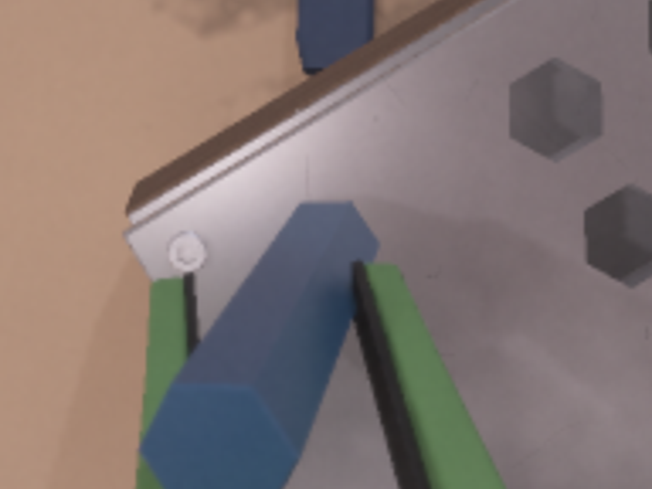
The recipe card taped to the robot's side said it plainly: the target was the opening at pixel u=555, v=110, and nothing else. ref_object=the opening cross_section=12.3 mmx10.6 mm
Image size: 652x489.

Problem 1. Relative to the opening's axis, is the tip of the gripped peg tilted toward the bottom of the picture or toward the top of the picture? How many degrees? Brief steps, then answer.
Tip at (329, 244)
50 mm back along its center line: (229, 431)
If it were straight, that would be at (427, 348)
The difference has a component of 93.7 px toward the bottom of the picture
At about 14.17 px/mm, that's 93.7 / 14.17 = 6.6 mm
Its tail end leans asin(6.6 / 50) = 8° that way, so its tip points toward the top of the picture
Answer: Up, 8 degrees
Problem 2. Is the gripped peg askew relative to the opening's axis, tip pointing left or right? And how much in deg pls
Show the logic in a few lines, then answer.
Tip at (329, 244)
50 mm back along its center line: (229, 431)
If it were straight, that would be at (427, 348)
The difference has a component of 193.6 px left
At about 14.3 px/mm, that's 193.6 / 14.3 = 13.5 mm
Its tail end leans asin(13.5 / 50) = 16° that way, so its tip points right
Answer: Right, 16 degrees
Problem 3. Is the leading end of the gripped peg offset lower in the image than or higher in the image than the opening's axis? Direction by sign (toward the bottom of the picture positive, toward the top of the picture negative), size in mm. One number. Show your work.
Tip at (329, 244), opening at (555, 110)
Gap along the axis ≈ 3.0 mm
Pushed straight in, it lands at (325, 240)
Its miss has a component of 130.6 px toward the bottom of the picture
Scale that way ≈ 8.64 px/mm
Offset = 130.6 / 8.64 = 15.1 mm
Answer: +15.1
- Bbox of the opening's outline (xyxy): [508, 60, 602, 160]
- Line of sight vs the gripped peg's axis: 18 degrees
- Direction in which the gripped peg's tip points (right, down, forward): [0.29, -0.16, 0.94]
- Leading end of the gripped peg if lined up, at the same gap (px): (564, 110)
